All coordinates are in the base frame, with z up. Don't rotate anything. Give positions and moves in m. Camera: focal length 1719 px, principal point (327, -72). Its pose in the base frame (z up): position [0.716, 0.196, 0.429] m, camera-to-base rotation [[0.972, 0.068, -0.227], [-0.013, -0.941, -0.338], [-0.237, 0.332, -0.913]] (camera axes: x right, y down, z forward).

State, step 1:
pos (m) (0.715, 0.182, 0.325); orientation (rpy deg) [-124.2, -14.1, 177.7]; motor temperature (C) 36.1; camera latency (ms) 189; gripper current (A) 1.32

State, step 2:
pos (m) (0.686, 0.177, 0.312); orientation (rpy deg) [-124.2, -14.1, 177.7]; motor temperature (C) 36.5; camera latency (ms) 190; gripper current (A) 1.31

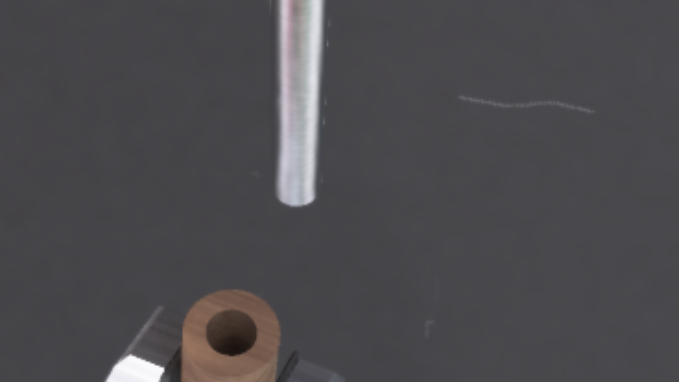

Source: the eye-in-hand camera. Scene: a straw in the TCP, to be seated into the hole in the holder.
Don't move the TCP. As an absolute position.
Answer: (0.686, 0.177, 0.312)
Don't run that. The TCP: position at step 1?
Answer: (0.715, 0.182, 0.325)
